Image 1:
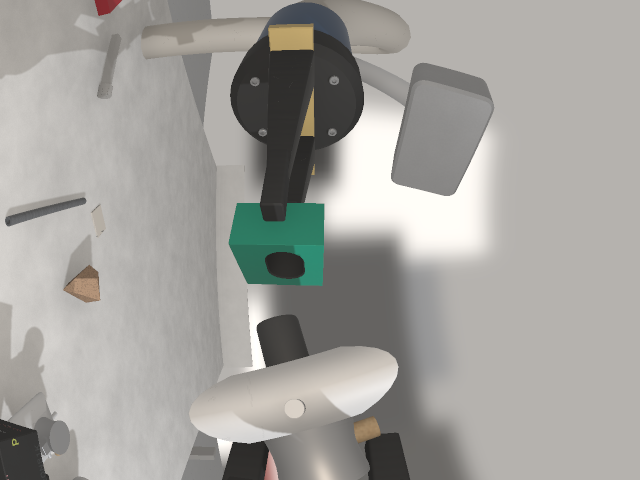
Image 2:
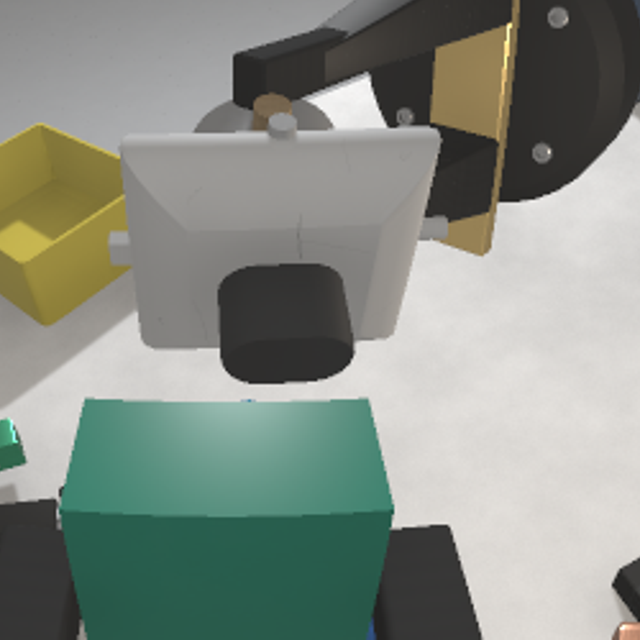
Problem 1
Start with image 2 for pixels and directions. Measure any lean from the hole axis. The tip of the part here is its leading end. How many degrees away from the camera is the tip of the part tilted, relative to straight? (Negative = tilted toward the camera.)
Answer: 18°

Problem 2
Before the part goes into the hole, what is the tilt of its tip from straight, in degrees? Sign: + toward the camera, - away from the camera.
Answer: -18°

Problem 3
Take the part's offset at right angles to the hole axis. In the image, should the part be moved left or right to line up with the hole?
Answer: Left

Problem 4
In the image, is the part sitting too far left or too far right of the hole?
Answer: Right
